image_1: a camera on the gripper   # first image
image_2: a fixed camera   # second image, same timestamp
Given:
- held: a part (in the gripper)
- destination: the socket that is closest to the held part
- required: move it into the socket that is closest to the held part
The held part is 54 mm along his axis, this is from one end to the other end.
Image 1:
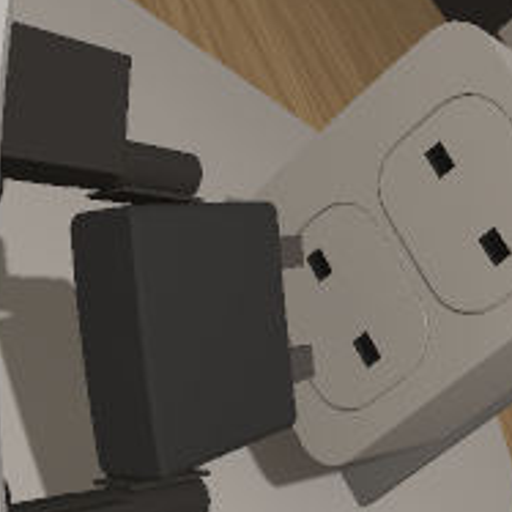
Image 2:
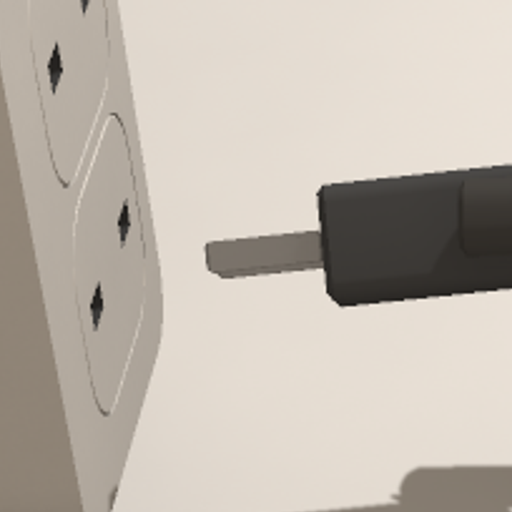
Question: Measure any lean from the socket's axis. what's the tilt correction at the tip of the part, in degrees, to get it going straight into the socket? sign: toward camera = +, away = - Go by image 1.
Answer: +5°
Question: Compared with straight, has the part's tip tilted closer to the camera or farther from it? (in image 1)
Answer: Farther from the camera.
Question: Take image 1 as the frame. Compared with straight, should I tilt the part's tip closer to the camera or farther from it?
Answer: Closer to the camera.
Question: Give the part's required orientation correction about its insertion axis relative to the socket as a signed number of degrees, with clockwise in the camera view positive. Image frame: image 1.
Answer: -33°
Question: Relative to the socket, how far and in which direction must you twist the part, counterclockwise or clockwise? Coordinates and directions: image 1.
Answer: Twist it 33° counterclockwise.
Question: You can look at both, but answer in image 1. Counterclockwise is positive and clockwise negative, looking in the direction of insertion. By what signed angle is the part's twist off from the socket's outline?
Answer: -33°
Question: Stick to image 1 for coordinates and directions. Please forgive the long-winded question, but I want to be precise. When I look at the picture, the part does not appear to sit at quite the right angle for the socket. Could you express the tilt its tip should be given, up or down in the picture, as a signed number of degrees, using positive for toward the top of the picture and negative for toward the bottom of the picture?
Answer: -7°
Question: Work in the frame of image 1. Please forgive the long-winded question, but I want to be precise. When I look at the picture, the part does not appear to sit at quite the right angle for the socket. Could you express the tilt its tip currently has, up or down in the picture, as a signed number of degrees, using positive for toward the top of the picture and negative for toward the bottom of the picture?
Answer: +7°
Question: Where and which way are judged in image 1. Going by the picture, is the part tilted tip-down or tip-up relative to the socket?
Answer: tip-up
